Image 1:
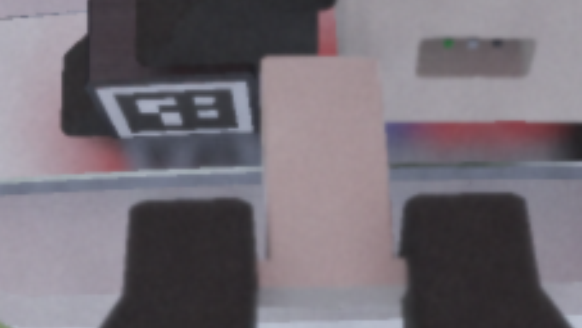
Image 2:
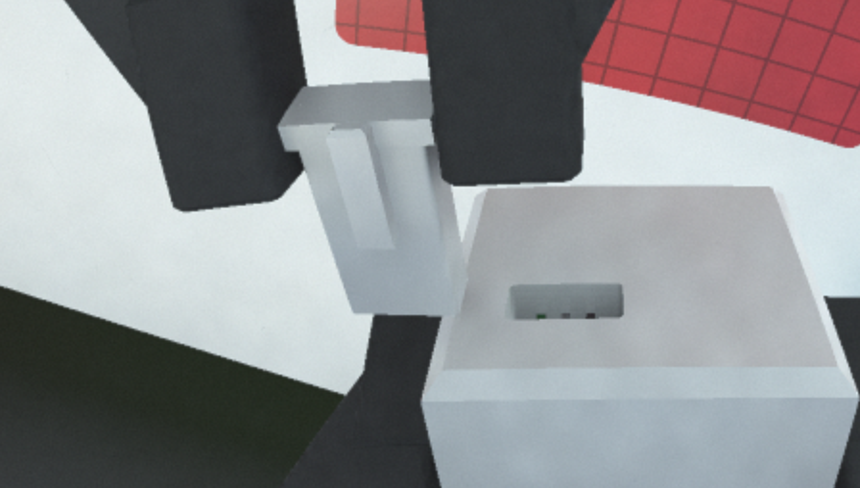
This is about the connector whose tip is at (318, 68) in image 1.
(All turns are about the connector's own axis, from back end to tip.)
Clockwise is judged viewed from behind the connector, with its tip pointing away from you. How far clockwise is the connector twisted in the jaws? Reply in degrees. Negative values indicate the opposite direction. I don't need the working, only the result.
4

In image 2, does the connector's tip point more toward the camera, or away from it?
away

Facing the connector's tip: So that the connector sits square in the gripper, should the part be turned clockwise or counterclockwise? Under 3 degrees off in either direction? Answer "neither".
clockwise

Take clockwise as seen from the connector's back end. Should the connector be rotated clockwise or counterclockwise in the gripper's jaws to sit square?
counterclockwise
